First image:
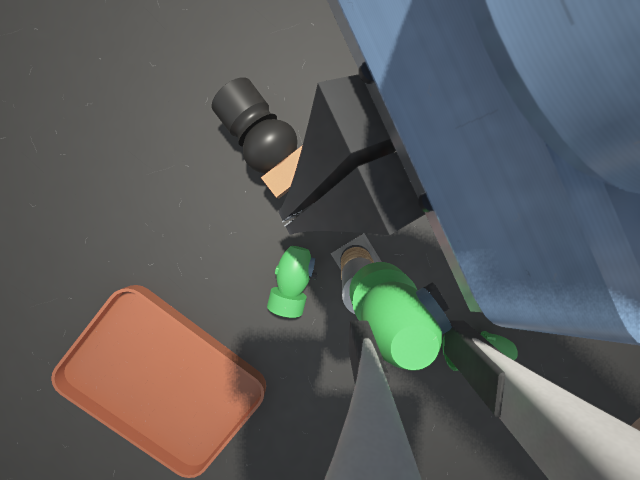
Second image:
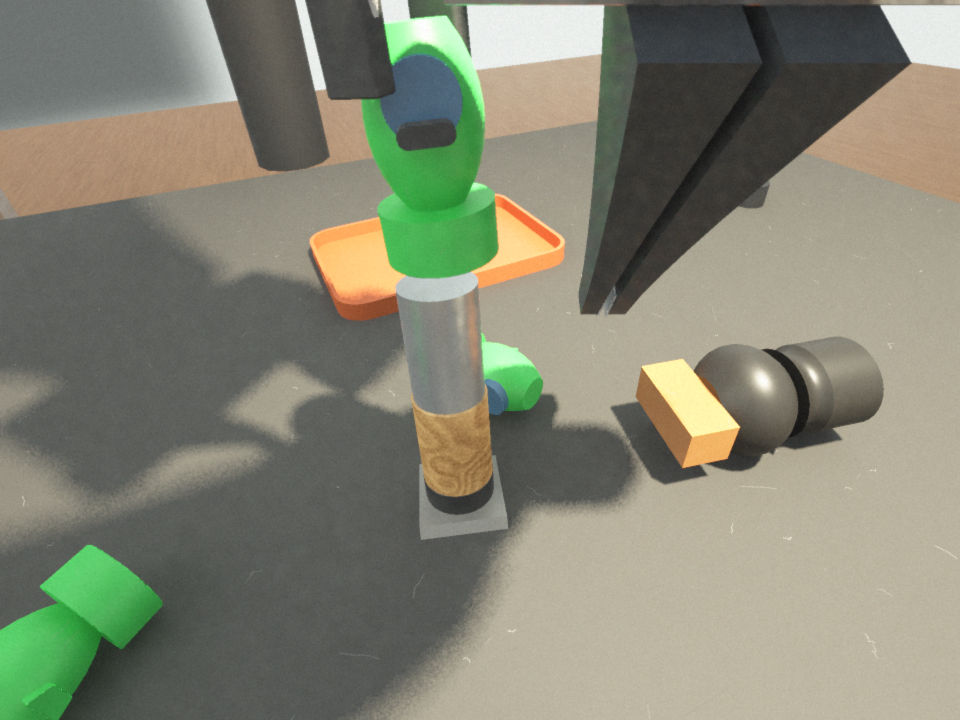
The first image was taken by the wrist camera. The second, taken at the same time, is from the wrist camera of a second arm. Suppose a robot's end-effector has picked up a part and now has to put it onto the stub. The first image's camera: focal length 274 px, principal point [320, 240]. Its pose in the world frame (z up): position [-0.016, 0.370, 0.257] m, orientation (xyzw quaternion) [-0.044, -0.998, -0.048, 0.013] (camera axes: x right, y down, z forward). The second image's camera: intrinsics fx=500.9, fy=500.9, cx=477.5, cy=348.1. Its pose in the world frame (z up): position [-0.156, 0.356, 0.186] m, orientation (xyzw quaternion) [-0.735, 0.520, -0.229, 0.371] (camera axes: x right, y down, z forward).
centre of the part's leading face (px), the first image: [378, 290]
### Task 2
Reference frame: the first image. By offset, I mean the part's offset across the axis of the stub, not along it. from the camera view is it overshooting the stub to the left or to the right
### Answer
to the right
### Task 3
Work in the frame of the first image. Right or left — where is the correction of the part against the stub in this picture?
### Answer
Left
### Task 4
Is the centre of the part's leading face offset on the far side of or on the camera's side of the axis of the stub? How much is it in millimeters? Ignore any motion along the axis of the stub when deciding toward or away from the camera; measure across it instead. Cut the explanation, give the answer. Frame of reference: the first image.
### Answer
camera's side, 5 mm
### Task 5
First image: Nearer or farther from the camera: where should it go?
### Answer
farther
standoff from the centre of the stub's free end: 12 mm
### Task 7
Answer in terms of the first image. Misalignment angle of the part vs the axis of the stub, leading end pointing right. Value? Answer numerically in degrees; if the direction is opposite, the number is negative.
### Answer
-4
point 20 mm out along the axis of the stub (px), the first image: [368, 310]
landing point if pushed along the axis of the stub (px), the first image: [375, 283]
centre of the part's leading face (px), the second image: [443, 253]
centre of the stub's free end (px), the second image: [436, 283]
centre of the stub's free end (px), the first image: [364, 295]
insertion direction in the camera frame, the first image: [0.07, -0.16, 0.98]
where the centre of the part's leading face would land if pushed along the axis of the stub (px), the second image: [448, 294]
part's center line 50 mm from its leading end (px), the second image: [412, 35]
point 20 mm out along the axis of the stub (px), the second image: [429, 216]
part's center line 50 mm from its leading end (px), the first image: [412, 343]
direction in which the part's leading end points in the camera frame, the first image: [0.00, -0.16, 0.99]
